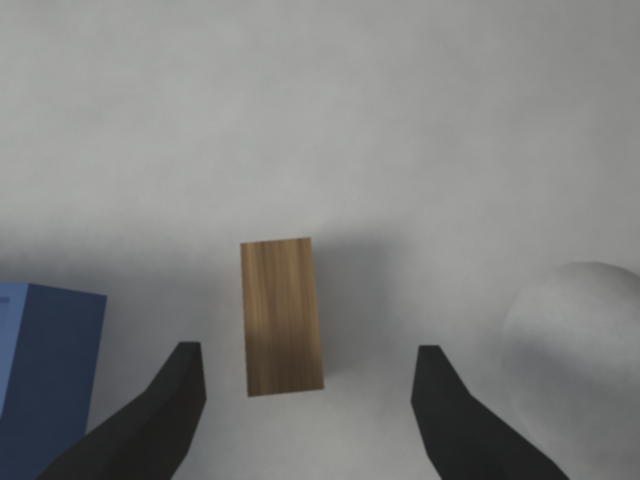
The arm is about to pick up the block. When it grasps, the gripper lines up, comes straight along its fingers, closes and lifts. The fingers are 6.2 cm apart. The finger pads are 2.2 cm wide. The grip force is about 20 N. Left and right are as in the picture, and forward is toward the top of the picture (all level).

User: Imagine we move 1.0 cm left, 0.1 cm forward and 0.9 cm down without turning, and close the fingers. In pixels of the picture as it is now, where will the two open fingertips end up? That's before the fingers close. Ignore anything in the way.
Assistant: (180, 366) and (375, 368)

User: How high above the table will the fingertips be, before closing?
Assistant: 1.7 cm

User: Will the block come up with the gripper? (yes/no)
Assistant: yes

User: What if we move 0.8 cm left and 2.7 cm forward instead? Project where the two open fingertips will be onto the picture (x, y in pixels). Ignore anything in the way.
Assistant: (185, 280) and (384, 284)

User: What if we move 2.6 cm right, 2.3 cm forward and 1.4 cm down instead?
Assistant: (295, 297) and (473, 300)
